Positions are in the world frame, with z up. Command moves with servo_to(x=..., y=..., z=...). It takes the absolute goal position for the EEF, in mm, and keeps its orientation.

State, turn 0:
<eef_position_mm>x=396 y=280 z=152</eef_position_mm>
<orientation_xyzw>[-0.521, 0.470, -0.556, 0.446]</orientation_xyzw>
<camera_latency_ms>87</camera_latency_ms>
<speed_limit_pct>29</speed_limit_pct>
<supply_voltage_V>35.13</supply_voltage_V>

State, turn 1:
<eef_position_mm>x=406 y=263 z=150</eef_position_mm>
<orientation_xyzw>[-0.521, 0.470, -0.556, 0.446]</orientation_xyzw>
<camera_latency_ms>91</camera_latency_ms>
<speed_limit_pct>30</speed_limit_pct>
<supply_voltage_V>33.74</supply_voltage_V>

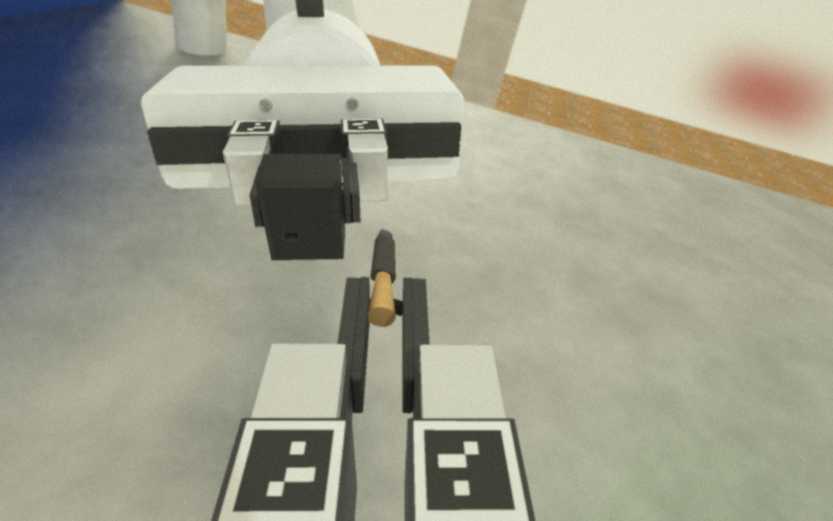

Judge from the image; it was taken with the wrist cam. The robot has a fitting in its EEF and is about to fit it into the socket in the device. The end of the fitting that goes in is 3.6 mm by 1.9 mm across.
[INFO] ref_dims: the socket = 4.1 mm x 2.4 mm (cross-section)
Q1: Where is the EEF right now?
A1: x=406 y=263 z=150
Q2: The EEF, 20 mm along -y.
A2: servo_to(x=406, y=243, z=150)
